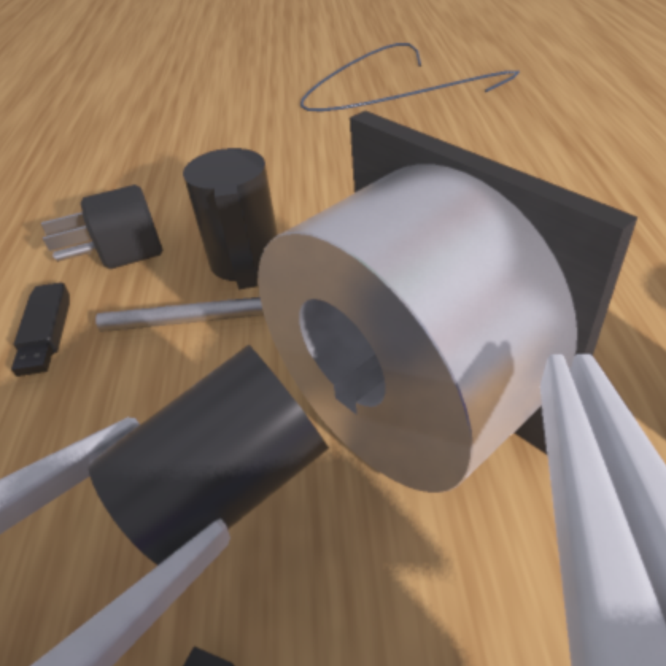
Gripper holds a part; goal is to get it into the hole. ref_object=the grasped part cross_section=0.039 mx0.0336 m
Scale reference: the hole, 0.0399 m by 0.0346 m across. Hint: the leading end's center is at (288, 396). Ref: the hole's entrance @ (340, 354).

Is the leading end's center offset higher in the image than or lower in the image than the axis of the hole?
lower
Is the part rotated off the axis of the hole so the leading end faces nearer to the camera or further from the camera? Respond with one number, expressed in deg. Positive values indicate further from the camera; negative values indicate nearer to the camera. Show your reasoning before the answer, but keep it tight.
If it were straight, the part would be seen about 71° from end-on
It's seen about 88° from end-on
Its rear end leans 88 - 71 = 17° further from the camera, so its leading end points nearer to the camera
So: -17
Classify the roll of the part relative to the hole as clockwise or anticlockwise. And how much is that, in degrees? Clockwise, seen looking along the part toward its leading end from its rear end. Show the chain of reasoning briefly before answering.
Across its leading end, its midline runs from (254, 354) to (326, 443)
Matched to the hole, that would run from (257, 358) to (324, 439)
So it's rolled about 7° clockwise
So: 7° clockwise
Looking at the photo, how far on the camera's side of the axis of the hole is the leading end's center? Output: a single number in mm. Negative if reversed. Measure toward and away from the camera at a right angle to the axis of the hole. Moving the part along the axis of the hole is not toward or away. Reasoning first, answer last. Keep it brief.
Leading end at (288, 396), hole at (340, 354)
Gap along the axis ≈ 19.9 mm
Pushed straight in, it lands at (345, 355)
Its miss has a component of 3.4 px nearer to the camera
Scale that way ≈ 1.6 px/mm
Offset = 3.4 / 1.6 = 2.1 mm
So: 2.1
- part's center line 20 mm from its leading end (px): (224, 446)
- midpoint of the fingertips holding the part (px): (180, 475)
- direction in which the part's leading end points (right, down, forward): [0.78, -0.60, 0.18]
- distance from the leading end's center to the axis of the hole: 2.4 mm
